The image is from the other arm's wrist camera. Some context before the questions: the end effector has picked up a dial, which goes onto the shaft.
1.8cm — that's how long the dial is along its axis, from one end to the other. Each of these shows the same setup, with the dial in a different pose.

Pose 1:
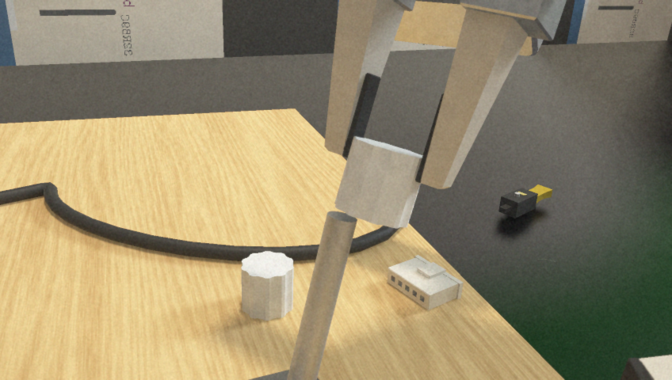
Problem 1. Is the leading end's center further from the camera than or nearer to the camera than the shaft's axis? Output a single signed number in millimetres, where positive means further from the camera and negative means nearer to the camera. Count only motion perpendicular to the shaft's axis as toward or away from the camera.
+1
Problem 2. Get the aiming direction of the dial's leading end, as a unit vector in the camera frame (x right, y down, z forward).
[-0.27, 0.95, 0.16]

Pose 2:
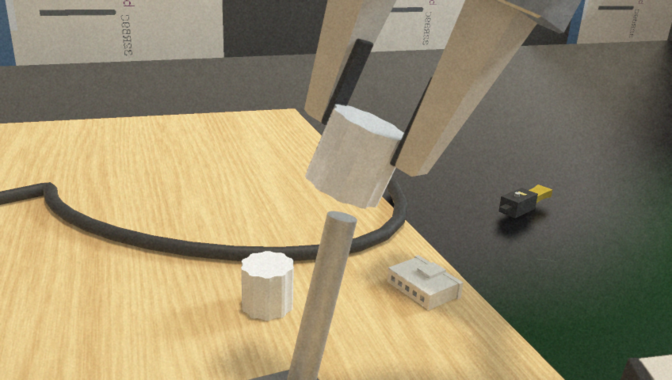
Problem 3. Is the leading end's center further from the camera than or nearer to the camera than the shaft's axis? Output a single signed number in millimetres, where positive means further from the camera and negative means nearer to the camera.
-4
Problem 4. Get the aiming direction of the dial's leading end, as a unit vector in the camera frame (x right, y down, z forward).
[-0.39, 0.86, 0.32]
